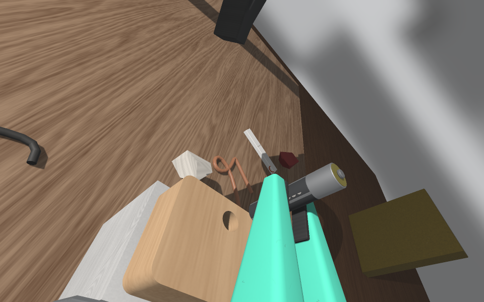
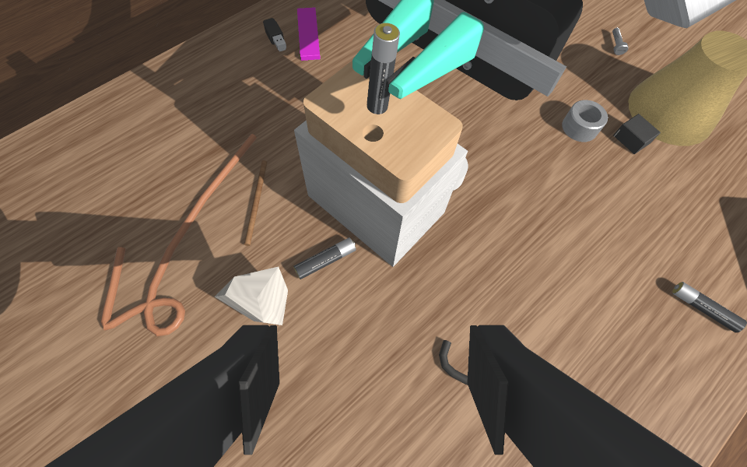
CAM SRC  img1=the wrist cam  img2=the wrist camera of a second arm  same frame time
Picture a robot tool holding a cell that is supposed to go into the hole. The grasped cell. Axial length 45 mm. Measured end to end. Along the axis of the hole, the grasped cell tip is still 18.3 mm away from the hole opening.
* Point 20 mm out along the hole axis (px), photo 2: (373, 107)
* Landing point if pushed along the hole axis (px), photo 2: (376, 130)
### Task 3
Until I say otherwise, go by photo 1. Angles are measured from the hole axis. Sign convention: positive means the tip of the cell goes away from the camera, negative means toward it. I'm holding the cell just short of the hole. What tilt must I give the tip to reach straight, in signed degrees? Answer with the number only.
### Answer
-3
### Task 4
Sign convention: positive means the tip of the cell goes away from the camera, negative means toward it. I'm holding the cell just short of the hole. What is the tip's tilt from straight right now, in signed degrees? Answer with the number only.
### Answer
3
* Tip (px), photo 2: (377, 106)
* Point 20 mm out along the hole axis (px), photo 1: (258, 207)
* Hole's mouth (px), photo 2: (372, 133)
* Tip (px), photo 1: (256, 213)
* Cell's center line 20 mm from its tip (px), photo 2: (381, 76)
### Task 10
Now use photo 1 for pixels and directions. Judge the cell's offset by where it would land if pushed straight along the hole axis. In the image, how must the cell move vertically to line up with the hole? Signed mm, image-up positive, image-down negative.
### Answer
+2.0 mm
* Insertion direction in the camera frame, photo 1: [-0.71, 0.48, 0.52]
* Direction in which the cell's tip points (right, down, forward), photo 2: [-0.08, 0.42, 0.91]
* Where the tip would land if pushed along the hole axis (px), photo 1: (230, 225)
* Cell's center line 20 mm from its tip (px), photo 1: (288, 198)
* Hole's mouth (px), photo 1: (230, 221)
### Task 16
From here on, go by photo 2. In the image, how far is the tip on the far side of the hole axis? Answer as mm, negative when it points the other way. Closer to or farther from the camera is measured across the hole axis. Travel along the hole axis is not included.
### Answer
2.1
